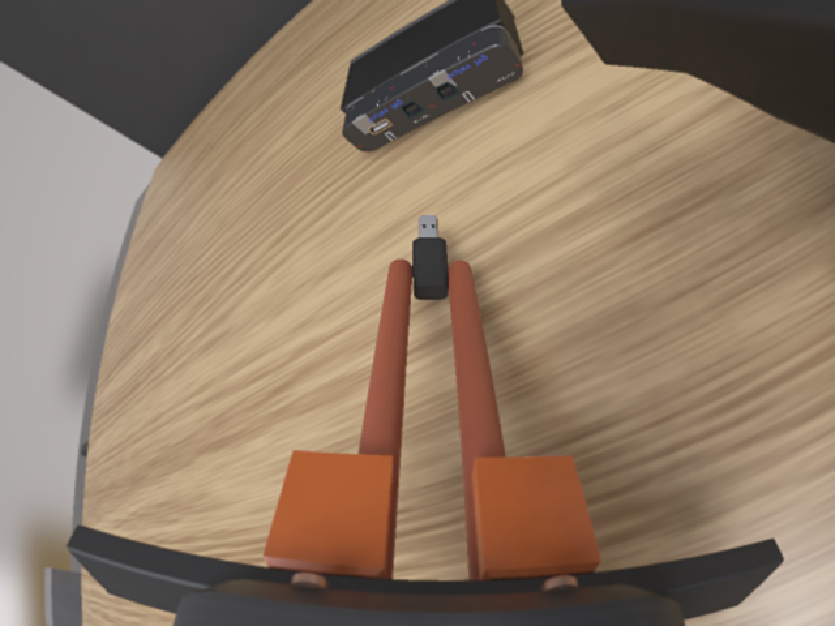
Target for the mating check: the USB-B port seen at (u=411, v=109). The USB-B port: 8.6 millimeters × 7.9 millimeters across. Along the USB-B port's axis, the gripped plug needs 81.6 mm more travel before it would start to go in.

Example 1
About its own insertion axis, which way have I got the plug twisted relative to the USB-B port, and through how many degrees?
Clockwise, through 36 degrees.

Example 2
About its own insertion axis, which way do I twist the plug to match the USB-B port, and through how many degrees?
Counterclockwise, through 36 degrees.

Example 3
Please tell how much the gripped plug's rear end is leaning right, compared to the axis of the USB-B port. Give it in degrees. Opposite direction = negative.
3

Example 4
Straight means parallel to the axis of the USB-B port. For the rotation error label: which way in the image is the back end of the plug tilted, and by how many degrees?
Right, 3°

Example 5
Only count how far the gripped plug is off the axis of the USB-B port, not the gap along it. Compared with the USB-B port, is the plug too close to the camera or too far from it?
Too close

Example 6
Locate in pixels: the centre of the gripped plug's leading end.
(427,220)

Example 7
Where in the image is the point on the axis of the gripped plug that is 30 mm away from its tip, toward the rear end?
(430,285)

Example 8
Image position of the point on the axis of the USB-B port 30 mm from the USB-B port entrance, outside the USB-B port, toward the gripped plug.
(409,147)

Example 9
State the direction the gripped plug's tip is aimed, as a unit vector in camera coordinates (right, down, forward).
[-0.01, -0.89, 0.45]

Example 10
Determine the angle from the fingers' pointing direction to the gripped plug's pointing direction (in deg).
33°

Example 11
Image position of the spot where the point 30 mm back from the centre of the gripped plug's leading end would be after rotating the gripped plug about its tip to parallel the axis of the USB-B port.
(426,286)

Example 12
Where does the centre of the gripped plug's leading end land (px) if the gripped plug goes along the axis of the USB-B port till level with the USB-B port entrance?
(429,95)
